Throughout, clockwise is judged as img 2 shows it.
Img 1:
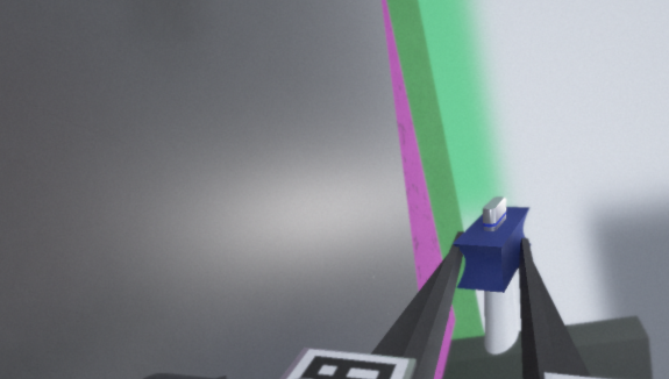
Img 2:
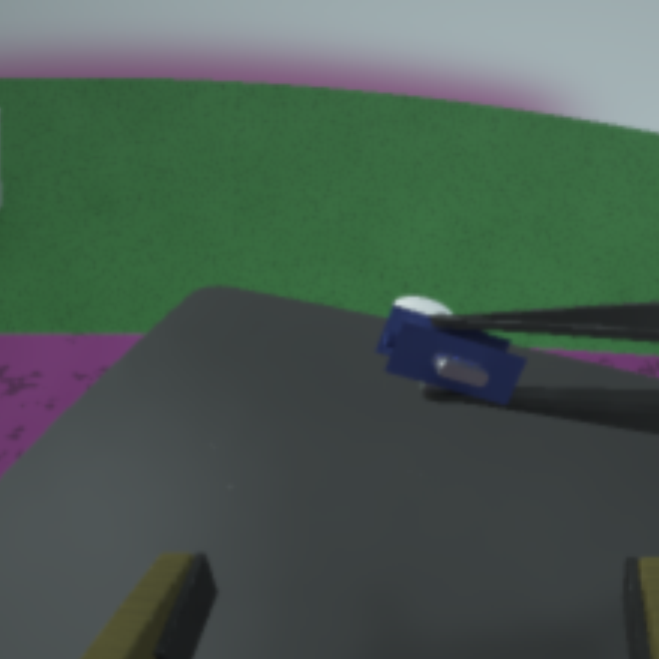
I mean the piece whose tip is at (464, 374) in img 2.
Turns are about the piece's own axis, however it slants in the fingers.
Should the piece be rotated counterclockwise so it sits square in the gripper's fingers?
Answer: yes
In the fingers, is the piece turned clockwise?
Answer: yes
